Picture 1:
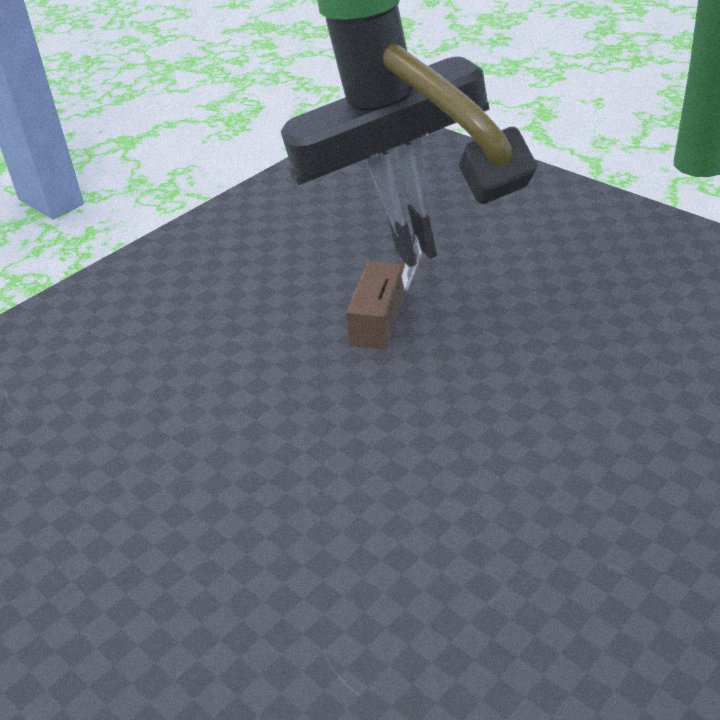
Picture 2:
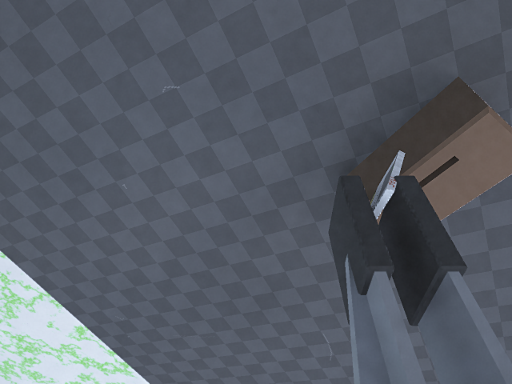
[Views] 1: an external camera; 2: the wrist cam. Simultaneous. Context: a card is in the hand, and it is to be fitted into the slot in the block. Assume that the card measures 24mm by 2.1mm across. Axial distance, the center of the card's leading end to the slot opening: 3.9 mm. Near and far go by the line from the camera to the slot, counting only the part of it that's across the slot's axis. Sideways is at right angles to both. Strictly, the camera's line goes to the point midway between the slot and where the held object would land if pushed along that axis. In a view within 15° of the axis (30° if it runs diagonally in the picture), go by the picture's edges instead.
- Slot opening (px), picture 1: (383, 288)
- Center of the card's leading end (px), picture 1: (403, 279)
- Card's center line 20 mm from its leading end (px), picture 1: (412, 257)
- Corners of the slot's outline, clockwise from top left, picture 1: (385, 278), (389, 279), (381, 299), (377, 299)
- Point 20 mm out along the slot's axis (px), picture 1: (382, 265)
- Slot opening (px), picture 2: (426, 180)
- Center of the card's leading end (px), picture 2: (384, 180)
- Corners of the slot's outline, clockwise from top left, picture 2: (396, 199), (454, 155), (459, 159), (401, 202)
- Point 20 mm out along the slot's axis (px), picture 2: (442, 216)
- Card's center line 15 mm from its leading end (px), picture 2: (378, 198)
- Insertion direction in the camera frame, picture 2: [0.15, -0.57, 0.80]
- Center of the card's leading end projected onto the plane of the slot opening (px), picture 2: (383, 174)
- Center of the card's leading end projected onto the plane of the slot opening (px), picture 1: (403, 284)
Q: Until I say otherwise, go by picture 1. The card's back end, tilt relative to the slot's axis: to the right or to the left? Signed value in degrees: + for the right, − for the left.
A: 19.0
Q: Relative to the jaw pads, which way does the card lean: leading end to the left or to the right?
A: Left
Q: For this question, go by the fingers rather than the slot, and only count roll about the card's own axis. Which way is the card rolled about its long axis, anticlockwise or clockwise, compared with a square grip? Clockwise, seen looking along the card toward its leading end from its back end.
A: Clockwise
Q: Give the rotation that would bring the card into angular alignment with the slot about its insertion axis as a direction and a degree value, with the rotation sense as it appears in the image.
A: clockwise 20.3 deg
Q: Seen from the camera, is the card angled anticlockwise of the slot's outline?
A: Yes
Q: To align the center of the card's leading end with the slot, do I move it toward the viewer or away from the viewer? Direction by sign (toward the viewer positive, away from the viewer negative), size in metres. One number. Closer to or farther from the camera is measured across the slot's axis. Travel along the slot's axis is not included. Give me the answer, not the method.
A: 0.0046
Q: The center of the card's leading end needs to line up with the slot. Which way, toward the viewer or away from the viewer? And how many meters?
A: 0.0046 m toward
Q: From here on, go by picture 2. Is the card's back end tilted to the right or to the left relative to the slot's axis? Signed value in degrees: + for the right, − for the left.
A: -11.0
